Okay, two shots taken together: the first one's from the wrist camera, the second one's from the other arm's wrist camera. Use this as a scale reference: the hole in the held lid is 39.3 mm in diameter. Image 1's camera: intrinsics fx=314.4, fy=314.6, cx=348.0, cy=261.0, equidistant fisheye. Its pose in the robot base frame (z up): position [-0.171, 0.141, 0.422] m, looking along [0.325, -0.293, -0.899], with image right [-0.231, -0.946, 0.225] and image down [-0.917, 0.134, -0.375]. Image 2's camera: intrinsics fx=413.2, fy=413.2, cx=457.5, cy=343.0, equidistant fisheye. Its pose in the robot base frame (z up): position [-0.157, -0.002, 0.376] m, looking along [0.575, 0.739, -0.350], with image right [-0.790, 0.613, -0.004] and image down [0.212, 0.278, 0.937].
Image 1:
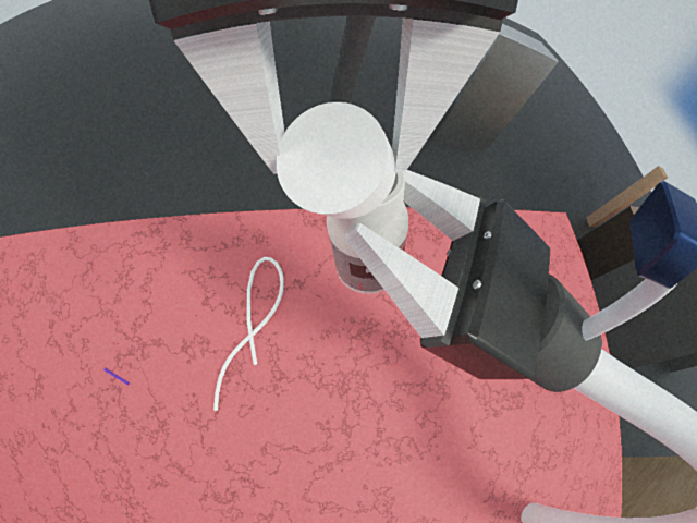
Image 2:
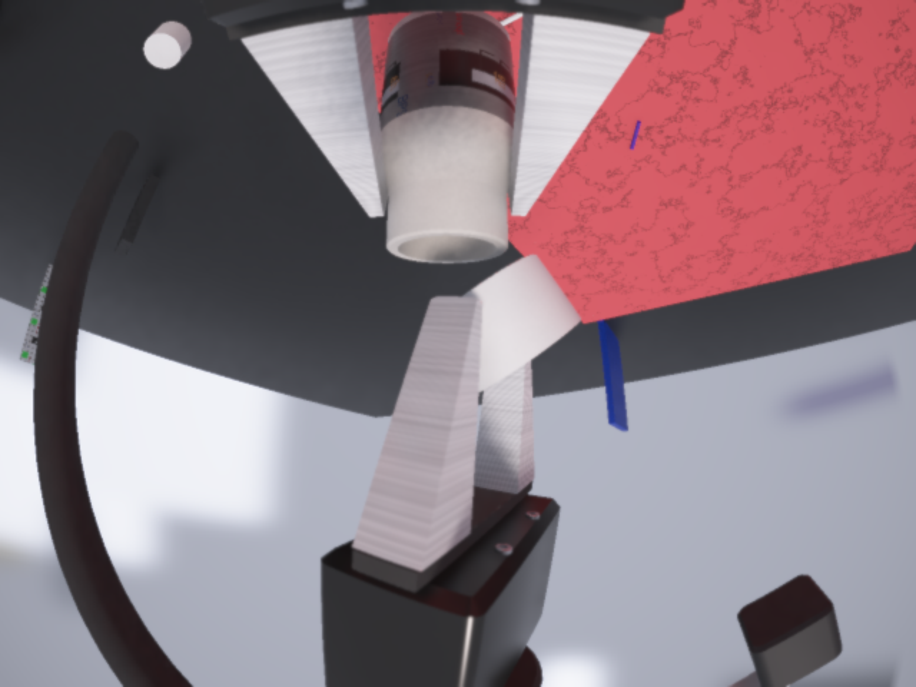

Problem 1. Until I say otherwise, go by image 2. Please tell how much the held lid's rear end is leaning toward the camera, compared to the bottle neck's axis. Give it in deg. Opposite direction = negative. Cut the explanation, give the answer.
1.1

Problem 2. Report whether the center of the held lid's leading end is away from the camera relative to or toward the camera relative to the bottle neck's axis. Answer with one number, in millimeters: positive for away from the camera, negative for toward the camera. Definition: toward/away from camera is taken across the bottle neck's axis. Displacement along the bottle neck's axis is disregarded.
4.7

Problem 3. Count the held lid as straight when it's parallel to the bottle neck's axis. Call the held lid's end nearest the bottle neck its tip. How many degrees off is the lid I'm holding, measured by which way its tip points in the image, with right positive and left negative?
-34.6°

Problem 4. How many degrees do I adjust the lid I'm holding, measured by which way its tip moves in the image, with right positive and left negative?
34.6°
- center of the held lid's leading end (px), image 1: (346, 170)
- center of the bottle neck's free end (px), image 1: (366, 177)
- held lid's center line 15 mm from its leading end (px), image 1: (336, 161)
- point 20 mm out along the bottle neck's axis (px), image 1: (364, 146)
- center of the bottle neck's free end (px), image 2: (447, 250)
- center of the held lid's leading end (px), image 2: (481, 294)
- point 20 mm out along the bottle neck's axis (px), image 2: (447, 312)
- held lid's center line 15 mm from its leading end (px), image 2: (507, 332)
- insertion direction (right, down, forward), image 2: [0.00, -1.00, 0.03]
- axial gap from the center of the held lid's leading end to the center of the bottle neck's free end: 13.6 mm
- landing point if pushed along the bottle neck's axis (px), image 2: (480, 253)
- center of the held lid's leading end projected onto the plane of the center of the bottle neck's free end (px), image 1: (348, 190)
